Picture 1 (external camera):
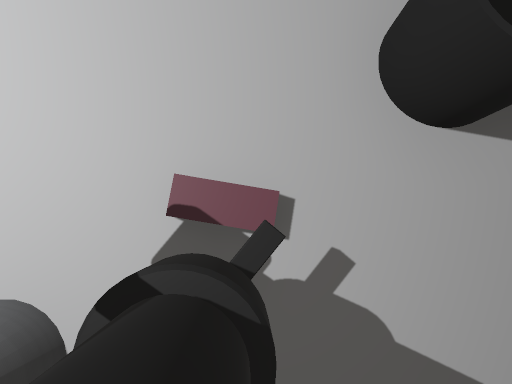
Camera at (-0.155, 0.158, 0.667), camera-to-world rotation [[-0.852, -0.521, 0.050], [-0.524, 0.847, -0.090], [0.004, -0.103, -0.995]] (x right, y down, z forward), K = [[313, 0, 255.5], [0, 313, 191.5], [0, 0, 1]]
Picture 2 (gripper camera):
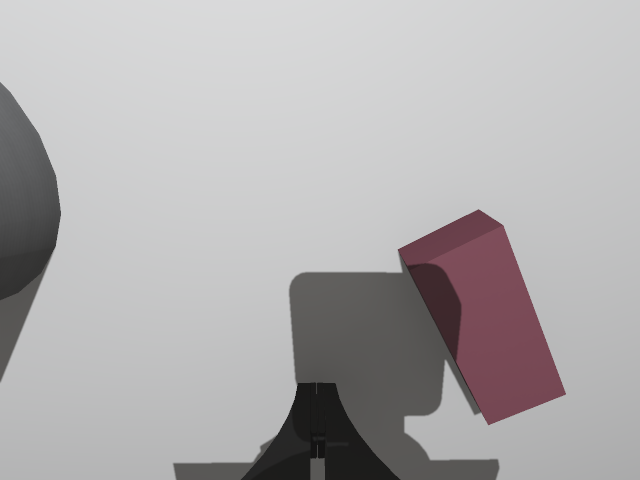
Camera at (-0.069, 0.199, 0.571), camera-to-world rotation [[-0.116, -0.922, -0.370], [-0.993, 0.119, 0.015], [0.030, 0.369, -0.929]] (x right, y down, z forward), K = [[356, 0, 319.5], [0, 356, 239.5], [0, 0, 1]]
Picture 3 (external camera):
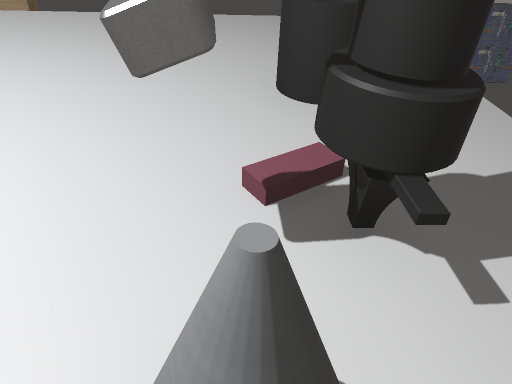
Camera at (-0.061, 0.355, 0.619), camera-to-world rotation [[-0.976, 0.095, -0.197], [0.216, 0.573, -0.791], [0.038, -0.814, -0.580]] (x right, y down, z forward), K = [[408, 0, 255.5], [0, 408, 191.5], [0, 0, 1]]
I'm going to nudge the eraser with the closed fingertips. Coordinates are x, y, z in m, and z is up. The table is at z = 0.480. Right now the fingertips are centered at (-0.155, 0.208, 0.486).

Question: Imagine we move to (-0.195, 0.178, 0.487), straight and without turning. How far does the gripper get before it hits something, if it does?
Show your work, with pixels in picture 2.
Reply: Path of the gripper's tip: (316, 394) to (416, 475)
Height above the table: 0.006 m to 0.007 m
Nothing is in the way.
Answer: All the way

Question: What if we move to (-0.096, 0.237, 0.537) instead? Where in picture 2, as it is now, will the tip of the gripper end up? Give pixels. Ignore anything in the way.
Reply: (28, 376)

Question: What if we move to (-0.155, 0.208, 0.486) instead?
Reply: (316, 395)
